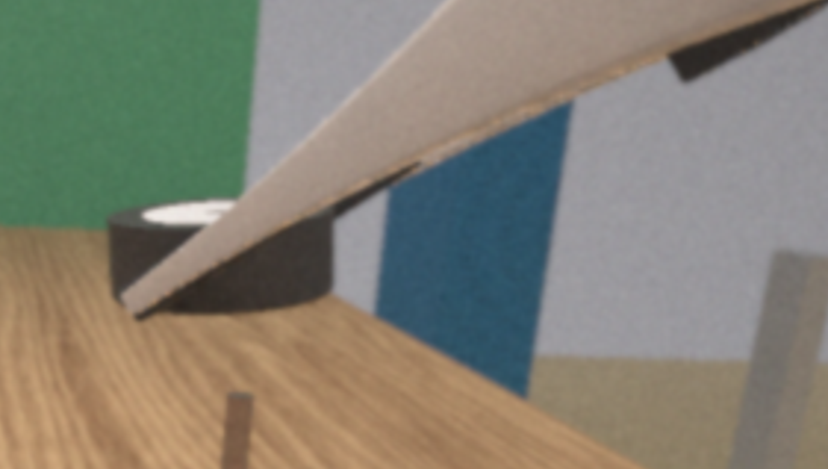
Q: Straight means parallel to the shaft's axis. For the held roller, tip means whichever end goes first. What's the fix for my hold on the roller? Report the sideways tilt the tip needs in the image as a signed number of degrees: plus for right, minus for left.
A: -6°
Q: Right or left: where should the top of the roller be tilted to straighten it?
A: right
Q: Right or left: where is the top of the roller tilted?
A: left
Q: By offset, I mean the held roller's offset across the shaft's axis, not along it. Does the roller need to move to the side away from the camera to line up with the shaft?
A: Yes
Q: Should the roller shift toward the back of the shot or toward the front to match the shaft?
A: Toward the back
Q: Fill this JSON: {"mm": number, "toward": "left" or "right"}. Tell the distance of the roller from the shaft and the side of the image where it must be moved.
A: {"mm": 5.5, "toward": "right"}
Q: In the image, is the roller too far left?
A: Yes
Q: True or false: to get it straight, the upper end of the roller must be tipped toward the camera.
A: False
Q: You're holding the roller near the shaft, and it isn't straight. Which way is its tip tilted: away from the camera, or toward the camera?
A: away
